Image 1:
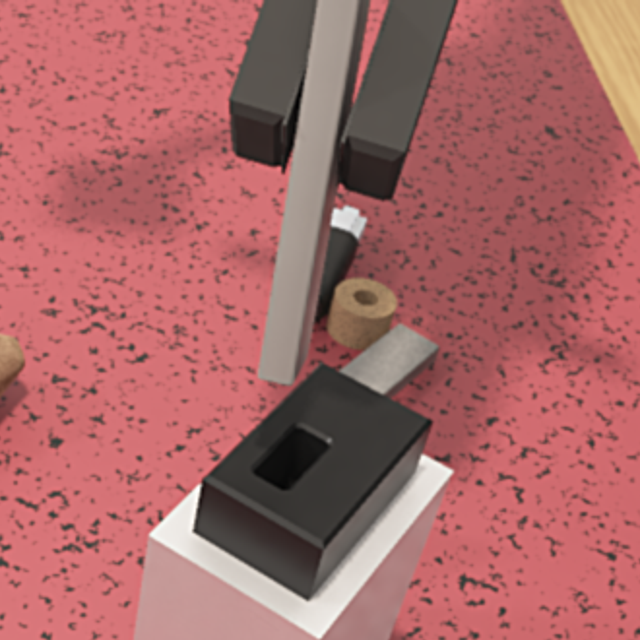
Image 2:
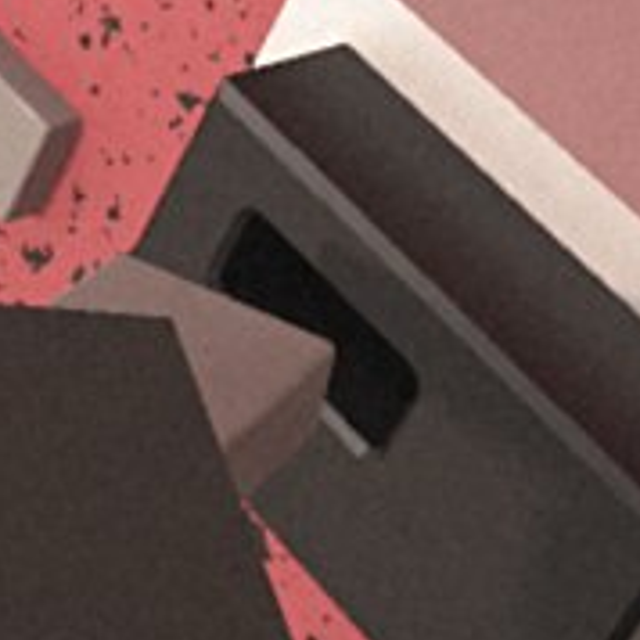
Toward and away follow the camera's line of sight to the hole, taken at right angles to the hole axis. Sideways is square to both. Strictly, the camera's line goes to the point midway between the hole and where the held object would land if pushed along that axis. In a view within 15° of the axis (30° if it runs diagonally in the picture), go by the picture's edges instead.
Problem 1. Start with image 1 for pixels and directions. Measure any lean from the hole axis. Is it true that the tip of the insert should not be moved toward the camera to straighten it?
Yes
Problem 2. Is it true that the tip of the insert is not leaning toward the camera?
No
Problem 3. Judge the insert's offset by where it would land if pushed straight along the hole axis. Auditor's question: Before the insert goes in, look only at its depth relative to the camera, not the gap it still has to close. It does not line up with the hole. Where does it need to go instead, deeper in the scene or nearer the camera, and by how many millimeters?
Nearer the camera, 4.3 mm
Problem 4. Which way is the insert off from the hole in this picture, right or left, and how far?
Left, 5.4 mm
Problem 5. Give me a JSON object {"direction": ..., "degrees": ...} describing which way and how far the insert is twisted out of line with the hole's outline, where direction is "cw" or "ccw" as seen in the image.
{"direction": "ccw", "degrees": 17}
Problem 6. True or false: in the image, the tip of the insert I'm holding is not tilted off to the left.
True
